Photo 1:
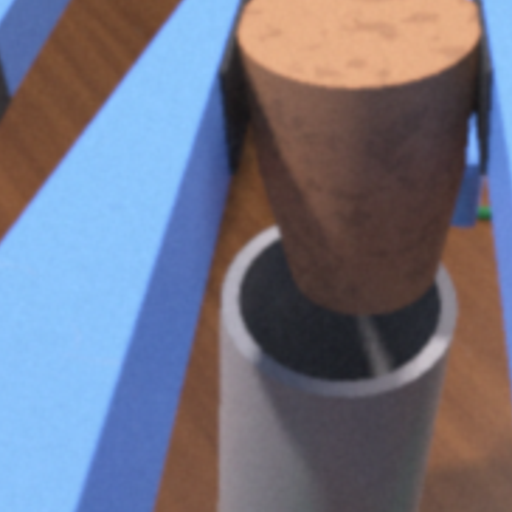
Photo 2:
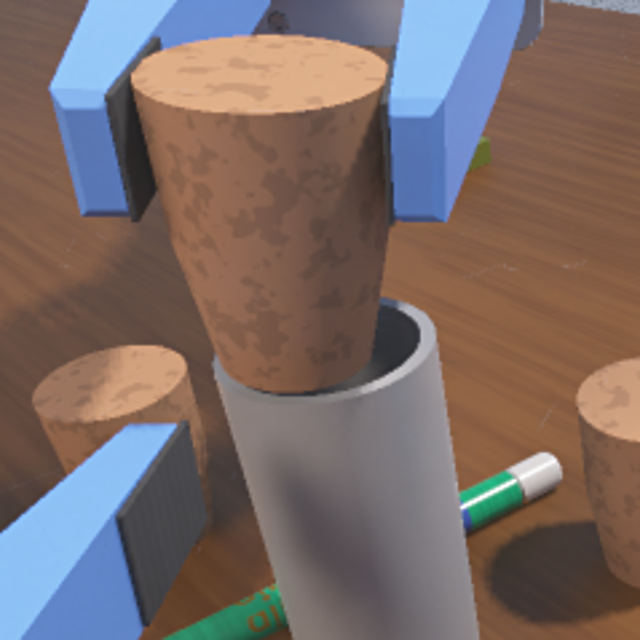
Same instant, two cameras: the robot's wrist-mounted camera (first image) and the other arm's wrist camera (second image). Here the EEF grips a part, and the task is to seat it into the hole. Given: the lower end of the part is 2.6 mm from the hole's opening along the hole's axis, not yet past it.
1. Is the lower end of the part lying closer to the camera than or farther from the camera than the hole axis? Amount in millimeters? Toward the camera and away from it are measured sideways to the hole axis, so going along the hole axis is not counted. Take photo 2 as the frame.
Closer, 4.9 mm
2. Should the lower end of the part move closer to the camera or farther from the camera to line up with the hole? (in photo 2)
Farther
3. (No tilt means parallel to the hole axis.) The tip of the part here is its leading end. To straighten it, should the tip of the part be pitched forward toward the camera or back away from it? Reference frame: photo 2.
The tip should be pitched forward toward the camera.
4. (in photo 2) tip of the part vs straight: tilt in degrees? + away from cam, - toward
+3.6°
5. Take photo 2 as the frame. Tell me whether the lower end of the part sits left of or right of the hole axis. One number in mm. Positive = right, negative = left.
-4.7
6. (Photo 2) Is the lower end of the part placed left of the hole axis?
Yes
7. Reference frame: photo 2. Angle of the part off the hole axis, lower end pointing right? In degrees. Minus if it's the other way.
-5.5
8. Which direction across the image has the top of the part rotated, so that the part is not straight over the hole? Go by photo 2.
Right
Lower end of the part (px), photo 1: [365, 258]
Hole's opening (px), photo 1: [340, 295]
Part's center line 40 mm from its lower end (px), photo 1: [360, 44]
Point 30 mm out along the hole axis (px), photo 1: [356, 146]
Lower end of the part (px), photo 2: [297, 351]
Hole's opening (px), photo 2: [325, 345]
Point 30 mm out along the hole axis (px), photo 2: [287, 170]
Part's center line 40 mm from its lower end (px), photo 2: [266, 100]
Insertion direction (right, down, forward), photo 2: [0.06, 0.81, 0.59]
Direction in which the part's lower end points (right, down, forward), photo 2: [-0.05, 0.79, 0.61]
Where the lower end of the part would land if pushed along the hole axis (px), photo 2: [300, 364]
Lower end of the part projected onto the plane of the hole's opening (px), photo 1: [364, 270]
